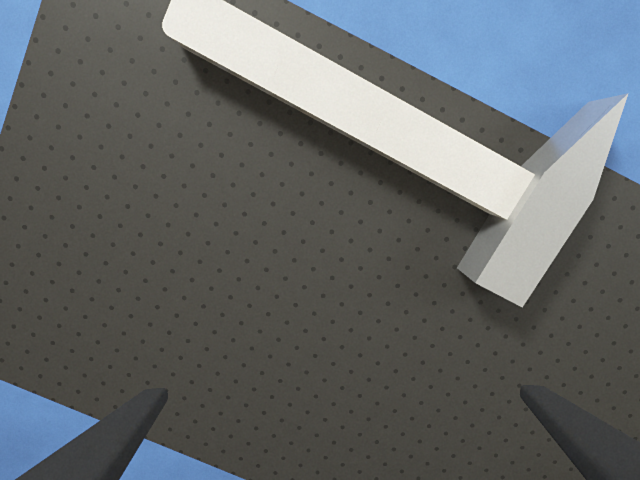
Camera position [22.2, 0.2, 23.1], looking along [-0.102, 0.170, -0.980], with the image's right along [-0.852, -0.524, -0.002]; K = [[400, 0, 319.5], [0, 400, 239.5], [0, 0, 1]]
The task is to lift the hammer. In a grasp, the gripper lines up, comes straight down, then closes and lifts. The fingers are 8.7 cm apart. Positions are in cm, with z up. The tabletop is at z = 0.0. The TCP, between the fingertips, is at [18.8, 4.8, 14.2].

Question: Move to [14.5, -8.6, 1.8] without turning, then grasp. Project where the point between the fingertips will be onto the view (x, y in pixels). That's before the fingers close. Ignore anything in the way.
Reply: [543, 87]

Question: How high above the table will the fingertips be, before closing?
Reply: 1.8 cm

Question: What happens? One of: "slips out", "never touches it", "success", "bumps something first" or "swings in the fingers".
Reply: never touches it

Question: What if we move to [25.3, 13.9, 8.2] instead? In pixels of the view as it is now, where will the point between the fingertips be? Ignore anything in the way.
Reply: [84, 405]

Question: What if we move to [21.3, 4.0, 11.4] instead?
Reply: [280, 283]
